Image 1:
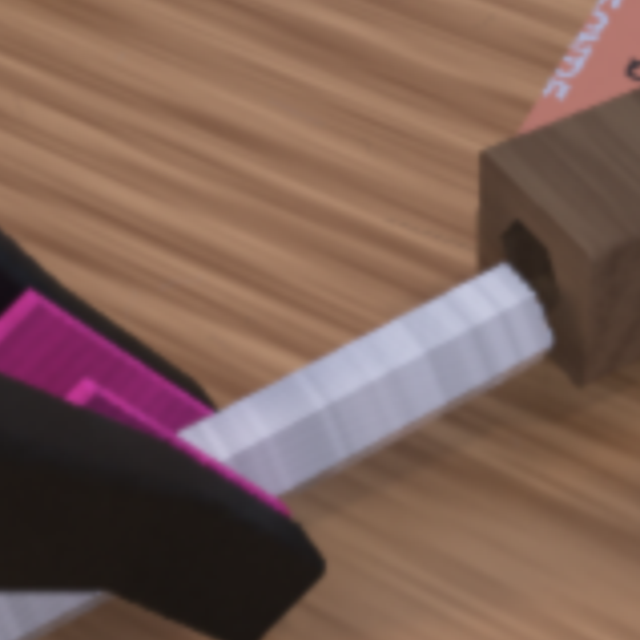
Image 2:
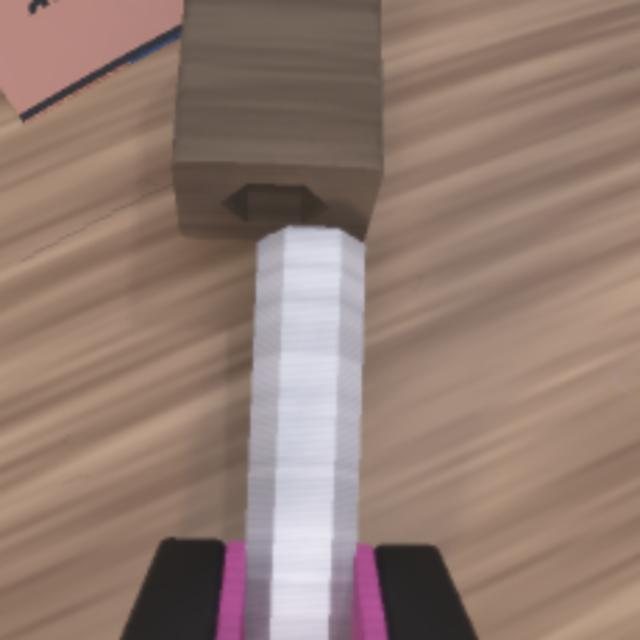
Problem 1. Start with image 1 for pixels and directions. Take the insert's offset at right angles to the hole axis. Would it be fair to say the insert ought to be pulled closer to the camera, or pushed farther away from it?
pushed
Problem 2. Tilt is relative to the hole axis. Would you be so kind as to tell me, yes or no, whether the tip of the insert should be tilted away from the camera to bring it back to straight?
Yes
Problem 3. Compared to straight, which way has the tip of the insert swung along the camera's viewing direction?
Toward the camera
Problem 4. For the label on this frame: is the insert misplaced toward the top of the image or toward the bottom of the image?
Bottom
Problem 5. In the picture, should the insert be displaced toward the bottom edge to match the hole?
No
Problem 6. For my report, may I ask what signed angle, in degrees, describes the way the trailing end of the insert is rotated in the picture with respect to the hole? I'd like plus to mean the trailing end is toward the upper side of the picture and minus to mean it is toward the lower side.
-3.7°
